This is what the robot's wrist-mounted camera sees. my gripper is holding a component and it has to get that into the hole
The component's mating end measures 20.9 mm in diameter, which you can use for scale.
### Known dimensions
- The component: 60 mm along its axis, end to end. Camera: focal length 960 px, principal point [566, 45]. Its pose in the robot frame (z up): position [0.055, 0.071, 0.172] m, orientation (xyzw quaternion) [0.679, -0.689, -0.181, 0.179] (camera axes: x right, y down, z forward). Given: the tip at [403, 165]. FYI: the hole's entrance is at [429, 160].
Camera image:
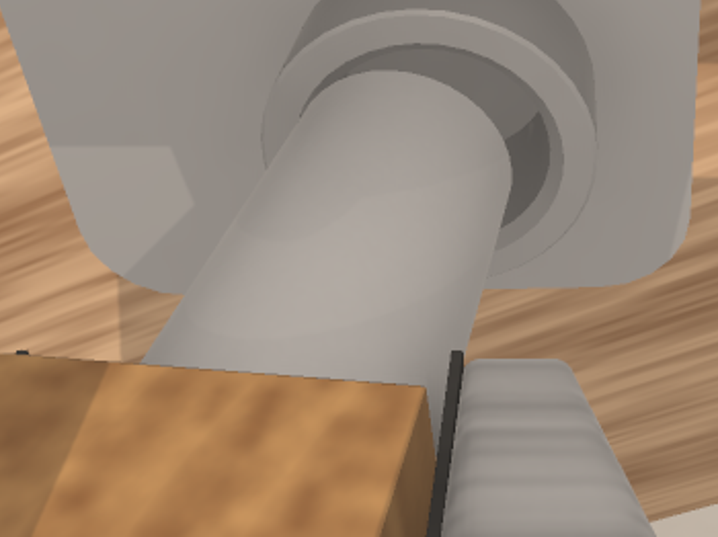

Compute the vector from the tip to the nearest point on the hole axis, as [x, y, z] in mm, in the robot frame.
[-0.5, -2.3, 0.0]

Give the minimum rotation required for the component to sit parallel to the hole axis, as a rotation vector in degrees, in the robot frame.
[7, 0, 0]

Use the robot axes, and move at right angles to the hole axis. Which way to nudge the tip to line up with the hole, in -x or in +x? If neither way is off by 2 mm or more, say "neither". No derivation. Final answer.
neither

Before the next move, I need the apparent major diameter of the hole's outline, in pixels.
242 px

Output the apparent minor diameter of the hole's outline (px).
193 px

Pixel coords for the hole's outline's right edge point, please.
[546, 184]

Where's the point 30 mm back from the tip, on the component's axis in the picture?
[285, 427]

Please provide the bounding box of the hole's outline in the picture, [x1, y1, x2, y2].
[308, 57, 549, 251]

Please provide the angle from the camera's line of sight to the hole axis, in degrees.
37°

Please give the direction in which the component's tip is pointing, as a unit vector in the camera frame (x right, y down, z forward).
[0.12, -0.48, 0.87]

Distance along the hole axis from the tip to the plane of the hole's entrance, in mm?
1.4 mm

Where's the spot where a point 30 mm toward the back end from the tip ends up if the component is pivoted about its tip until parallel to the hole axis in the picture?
[337, 431]

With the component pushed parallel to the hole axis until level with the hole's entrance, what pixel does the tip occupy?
[405, 156]

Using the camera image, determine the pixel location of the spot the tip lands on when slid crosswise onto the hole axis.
[428, 169]
